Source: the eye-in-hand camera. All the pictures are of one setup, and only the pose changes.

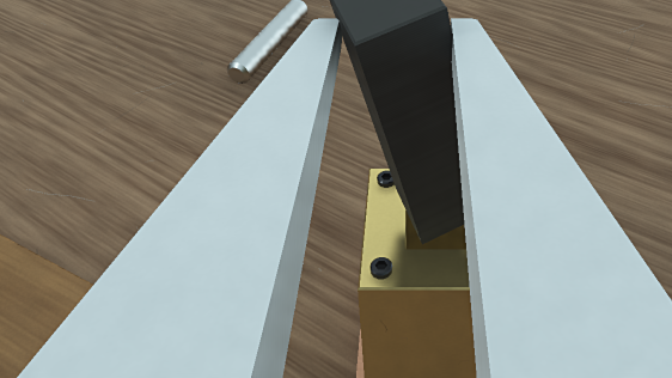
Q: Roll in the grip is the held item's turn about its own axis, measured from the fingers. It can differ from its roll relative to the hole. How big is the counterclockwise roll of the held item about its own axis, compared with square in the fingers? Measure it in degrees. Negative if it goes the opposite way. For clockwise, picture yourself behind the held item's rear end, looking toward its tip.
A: 22.6
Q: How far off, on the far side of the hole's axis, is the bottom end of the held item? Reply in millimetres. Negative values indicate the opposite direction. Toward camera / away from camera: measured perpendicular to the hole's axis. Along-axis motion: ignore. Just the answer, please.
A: -2
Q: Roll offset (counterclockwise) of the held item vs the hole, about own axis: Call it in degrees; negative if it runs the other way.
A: 21.6
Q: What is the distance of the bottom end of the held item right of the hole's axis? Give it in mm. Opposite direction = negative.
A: 0

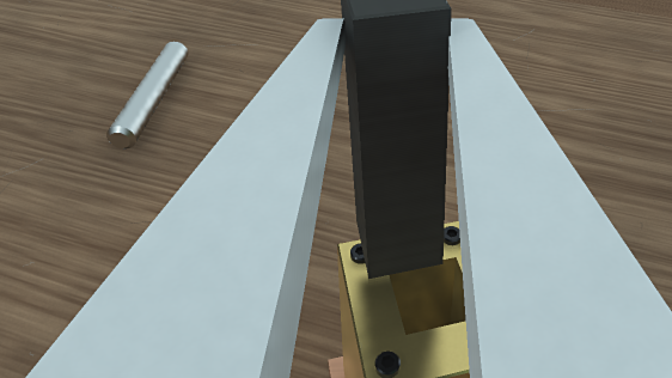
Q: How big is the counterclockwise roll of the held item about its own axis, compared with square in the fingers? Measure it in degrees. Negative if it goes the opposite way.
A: 13.7
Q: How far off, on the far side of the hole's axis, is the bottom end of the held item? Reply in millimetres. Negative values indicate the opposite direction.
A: 6
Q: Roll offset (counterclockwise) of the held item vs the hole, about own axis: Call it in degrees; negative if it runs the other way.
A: -1.5
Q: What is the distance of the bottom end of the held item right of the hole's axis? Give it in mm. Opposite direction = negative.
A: -9

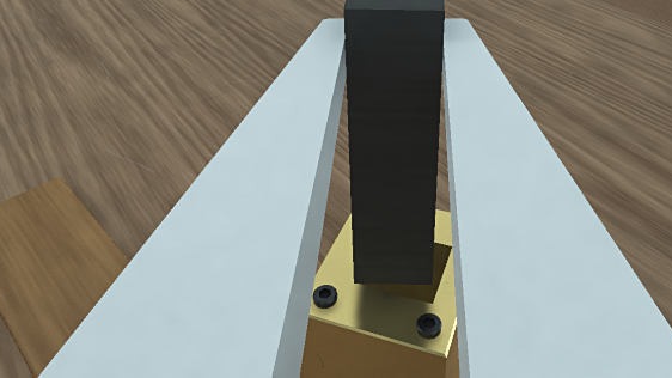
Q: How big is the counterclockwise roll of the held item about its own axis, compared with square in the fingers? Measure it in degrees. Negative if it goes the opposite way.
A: 0.0
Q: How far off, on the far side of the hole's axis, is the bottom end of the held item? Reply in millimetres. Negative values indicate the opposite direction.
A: -2
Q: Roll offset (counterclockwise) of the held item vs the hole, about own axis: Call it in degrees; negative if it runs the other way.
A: 17.3
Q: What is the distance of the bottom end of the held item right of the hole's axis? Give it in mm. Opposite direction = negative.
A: -3

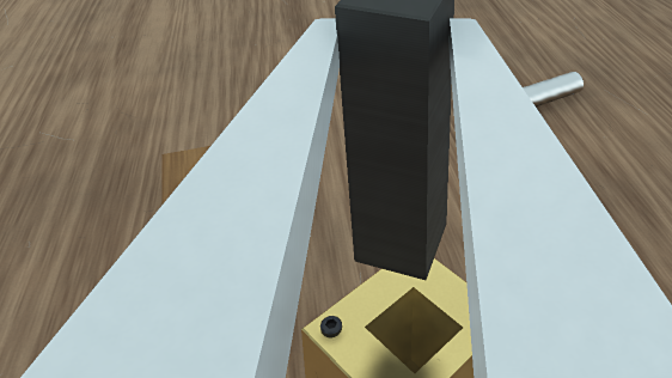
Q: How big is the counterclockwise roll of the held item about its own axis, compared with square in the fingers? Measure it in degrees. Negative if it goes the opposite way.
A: -17.7
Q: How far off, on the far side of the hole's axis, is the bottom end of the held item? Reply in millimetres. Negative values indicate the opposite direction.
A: 3
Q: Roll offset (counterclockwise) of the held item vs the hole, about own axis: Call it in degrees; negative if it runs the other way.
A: 26.4
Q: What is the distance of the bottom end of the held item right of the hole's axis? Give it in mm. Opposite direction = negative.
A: -4

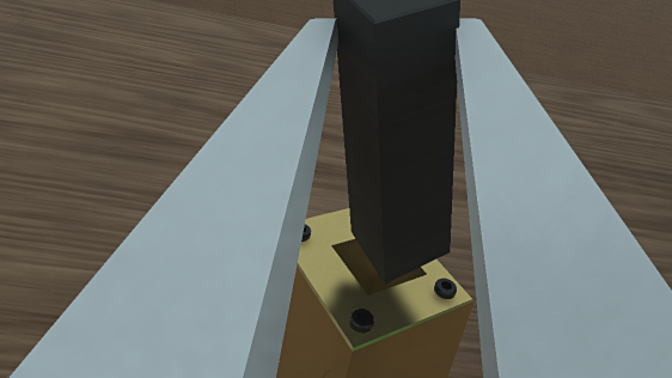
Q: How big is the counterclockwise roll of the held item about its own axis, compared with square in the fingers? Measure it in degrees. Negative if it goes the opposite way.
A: 30.6
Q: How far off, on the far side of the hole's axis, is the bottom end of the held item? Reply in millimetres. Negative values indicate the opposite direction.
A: -4
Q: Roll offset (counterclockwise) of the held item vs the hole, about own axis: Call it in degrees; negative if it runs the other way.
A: -4.6
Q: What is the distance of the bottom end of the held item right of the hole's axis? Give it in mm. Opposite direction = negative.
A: 4

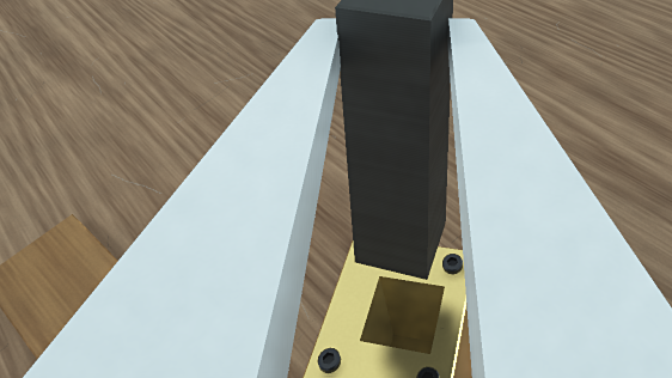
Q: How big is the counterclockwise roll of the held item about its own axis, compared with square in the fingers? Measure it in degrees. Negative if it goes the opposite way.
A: -16.0
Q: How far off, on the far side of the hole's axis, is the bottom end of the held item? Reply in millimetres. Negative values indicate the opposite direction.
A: 5
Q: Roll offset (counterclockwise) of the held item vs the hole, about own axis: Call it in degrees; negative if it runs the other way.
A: -2.4
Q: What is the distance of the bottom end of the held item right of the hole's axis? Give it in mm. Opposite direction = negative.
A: 3

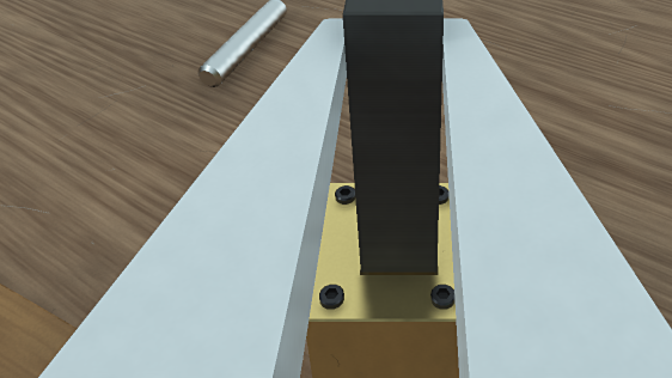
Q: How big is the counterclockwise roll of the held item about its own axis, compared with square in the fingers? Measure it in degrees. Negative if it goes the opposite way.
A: 0.0
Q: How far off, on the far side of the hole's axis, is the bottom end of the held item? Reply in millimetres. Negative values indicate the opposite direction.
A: 0
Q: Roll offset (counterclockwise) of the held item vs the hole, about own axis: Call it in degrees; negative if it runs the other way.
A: 0.0
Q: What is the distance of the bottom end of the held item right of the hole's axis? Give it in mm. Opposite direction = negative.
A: 0

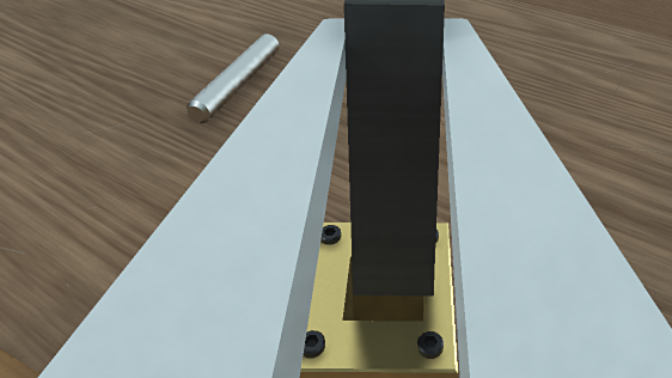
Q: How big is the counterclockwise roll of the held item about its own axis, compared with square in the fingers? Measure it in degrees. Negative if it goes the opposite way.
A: 0.1
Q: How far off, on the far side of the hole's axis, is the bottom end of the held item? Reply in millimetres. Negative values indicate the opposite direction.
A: 2
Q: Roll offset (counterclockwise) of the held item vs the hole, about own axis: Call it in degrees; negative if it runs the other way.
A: 0.0
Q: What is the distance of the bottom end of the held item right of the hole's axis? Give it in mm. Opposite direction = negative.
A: 2
